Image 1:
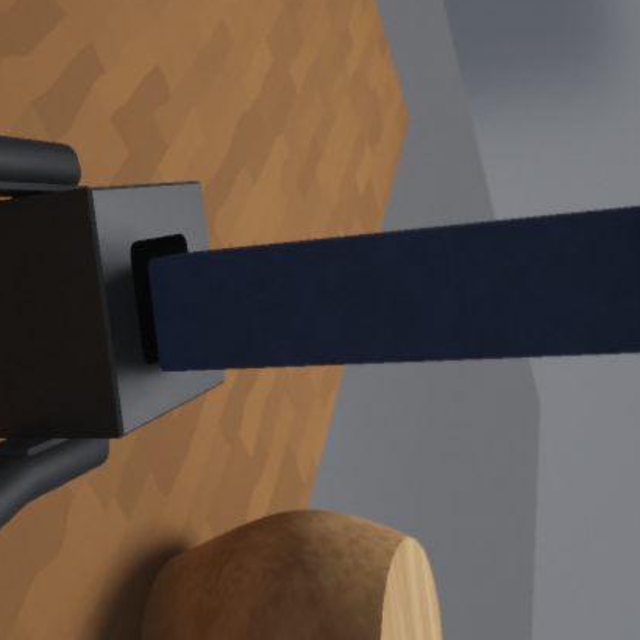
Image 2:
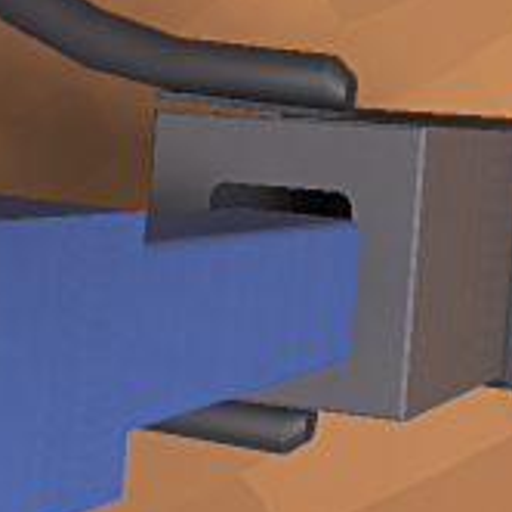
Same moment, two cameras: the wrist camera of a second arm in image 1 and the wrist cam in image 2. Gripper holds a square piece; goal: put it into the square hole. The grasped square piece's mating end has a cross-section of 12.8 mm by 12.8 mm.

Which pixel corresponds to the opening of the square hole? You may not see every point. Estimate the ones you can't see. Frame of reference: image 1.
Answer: (166, 296)
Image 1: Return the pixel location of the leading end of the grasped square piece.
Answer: (180, 309)
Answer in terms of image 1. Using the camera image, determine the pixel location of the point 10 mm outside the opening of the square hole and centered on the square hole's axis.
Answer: (245, 289)
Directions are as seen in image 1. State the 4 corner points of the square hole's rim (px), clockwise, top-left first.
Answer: (128, 242), (185, 232), (199, 344), (144, 367)
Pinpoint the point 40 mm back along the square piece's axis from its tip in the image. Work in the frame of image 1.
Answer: (542, 282)
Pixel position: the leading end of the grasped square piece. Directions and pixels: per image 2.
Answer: (287, 284)
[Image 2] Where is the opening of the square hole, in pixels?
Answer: (275, 262)
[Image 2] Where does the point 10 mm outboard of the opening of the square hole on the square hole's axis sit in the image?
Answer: (234, 268)
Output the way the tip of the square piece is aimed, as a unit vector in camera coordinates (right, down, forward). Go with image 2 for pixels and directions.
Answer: [0.37, -0.07, 0.93]
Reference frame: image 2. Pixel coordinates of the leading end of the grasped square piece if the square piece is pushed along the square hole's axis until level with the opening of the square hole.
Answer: (290, 283)
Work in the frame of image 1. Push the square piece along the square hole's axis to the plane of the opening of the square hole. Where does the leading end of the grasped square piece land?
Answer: (174, 309)
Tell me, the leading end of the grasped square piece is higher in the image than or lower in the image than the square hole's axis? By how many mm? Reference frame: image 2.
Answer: Lower, 2 mm
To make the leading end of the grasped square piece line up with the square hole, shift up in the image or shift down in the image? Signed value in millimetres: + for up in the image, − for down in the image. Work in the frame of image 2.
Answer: 2
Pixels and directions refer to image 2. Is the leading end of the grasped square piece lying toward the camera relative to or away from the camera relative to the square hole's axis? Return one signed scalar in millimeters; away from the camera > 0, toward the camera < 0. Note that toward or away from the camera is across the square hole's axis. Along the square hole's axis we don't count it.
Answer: -1
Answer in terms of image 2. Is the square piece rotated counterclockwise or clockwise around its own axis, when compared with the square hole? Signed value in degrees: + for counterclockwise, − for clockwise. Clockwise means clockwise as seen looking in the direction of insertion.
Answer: -1
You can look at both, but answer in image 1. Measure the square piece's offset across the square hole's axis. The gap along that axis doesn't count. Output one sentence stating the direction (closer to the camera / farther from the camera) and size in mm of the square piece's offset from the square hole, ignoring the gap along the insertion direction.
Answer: The square piece is 2 mm farther from the camera.
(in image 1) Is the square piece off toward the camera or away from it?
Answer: away
